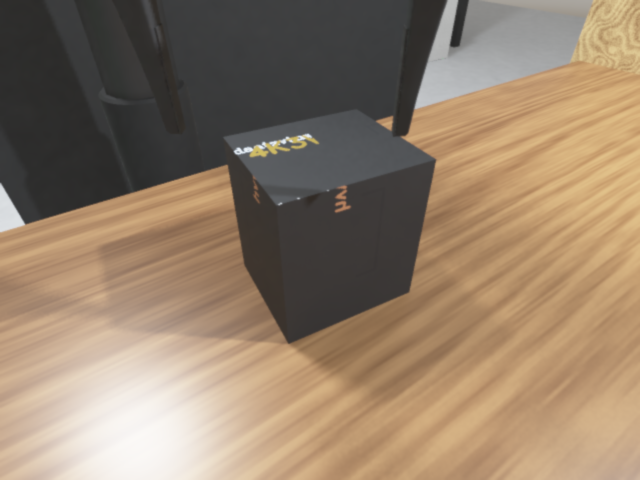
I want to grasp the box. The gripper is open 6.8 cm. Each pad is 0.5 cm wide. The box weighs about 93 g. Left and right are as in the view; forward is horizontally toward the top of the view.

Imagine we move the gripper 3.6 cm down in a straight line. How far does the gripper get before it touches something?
All the way
